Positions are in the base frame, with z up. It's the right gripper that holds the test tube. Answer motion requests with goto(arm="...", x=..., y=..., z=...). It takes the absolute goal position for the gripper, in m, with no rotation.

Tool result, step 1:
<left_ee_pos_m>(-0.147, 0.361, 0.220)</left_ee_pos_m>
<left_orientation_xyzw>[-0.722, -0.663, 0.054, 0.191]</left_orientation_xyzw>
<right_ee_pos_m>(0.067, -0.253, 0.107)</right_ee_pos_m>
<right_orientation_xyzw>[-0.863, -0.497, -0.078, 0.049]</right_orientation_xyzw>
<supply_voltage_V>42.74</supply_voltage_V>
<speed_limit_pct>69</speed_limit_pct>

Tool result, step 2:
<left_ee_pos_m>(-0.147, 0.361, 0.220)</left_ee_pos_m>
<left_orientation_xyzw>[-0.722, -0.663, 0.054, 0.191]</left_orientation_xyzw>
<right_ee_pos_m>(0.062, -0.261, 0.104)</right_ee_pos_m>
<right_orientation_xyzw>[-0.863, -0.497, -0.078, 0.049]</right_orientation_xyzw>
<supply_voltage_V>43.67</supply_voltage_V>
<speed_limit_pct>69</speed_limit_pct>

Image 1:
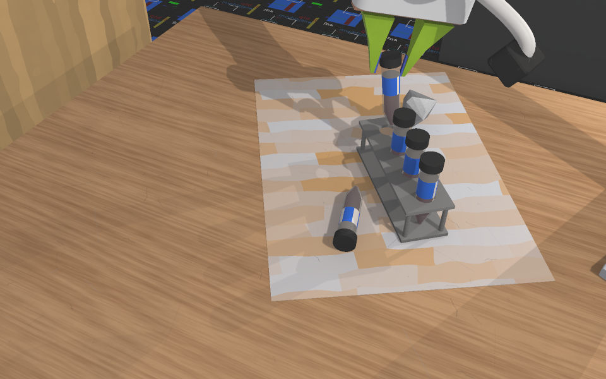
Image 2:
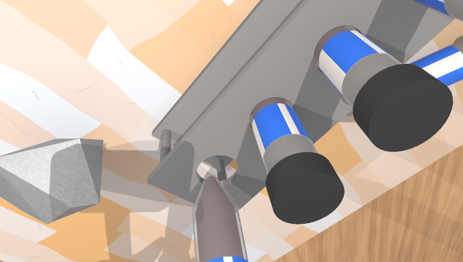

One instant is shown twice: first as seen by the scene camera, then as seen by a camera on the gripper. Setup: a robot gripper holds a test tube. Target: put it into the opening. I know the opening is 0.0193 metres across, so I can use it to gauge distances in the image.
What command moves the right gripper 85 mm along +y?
goto(arm="right", x=0.062, y=-0.176, z=0.104)
